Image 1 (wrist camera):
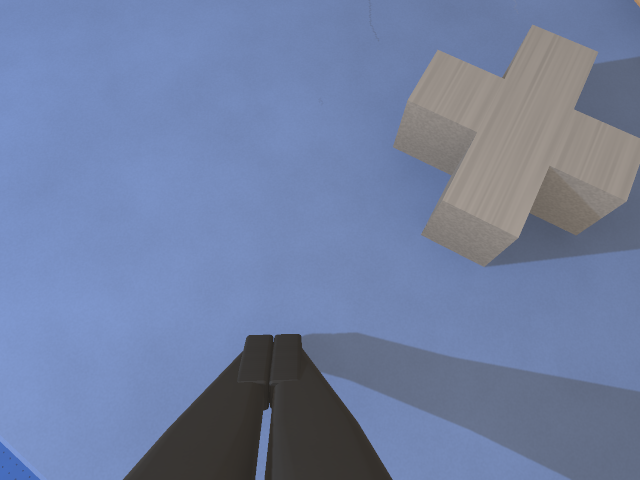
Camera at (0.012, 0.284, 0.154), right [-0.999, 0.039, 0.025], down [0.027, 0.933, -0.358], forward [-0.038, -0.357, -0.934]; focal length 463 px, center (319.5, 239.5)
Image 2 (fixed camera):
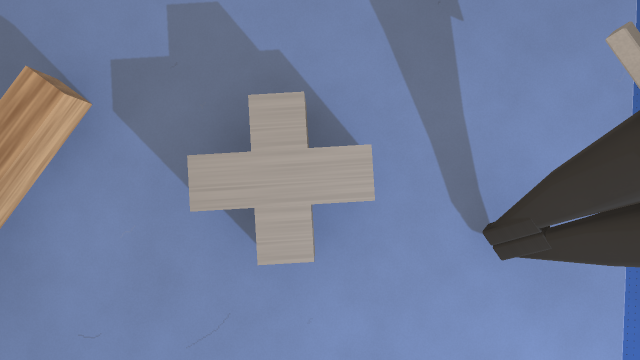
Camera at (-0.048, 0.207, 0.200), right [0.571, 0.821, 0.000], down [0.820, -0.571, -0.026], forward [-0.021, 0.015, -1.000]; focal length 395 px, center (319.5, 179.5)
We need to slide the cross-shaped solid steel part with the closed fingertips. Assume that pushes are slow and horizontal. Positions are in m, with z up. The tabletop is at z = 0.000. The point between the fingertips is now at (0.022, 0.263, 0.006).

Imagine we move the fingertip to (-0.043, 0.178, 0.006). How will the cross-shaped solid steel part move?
It slides, and turns clockwise by about 15° (seen from above).

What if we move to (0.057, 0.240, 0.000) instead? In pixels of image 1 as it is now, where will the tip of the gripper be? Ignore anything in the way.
(170, 284)

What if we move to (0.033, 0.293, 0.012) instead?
(233, 454)

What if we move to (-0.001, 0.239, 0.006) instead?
(342, 270)

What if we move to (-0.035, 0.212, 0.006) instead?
(433, 195)

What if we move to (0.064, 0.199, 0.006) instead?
(156, 169)
